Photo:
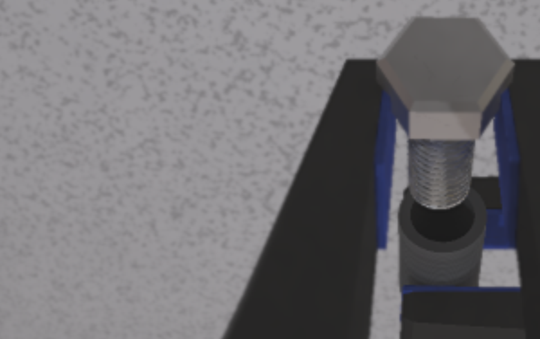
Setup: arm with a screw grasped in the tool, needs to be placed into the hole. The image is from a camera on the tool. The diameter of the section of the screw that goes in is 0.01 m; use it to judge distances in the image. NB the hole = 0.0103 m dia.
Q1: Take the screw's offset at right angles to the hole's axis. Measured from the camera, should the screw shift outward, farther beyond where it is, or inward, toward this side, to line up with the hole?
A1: Inward

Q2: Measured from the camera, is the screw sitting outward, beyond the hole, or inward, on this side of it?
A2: Outward

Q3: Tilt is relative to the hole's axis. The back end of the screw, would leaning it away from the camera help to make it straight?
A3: Yes

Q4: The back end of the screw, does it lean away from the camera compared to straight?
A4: No

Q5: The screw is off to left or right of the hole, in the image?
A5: Left

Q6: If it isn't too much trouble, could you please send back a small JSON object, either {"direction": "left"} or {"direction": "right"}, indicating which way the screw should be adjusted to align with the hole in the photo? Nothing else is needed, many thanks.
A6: {"direction": "right"}

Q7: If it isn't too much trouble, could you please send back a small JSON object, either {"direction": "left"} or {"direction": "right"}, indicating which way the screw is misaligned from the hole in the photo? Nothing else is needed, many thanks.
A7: {"direction": "left"}
